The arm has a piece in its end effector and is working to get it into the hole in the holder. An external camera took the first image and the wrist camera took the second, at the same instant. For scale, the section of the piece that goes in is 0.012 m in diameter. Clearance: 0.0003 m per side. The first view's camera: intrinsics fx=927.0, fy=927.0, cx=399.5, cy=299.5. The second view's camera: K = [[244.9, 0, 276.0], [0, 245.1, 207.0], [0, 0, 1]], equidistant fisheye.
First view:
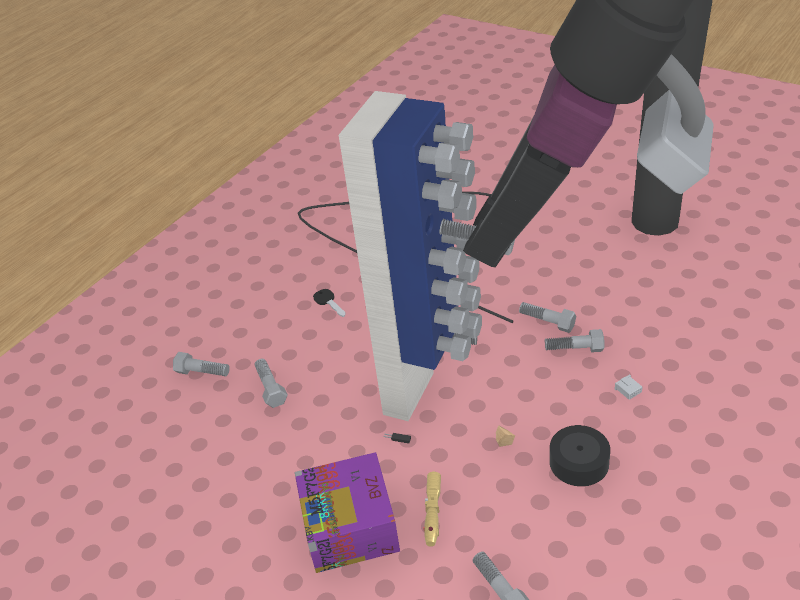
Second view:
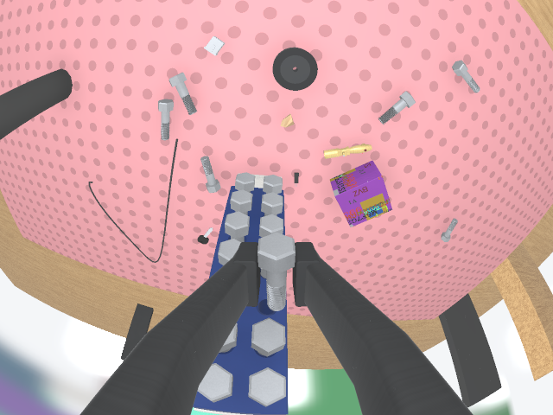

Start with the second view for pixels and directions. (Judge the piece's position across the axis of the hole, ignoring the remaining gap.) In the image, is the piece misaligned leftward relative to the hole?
No
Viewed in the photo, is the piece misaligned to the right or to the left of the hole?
Right
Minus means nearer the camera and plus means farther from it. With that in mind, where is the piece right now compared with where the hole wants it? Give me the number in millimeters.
-3.8 mm
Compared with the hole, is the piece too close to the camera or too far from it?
Too close
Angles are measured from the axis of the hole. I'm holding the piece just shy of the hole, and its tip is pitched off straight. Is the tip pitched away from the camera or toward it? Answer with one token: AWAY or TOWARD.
TOWARD
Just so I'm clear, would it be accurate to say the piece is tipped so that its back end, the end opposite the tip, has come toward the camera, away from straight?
No
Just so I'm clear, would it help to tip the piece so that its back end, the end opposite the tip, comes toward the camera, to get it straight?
Yes
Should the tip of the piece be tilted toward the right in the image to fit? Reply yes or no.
no
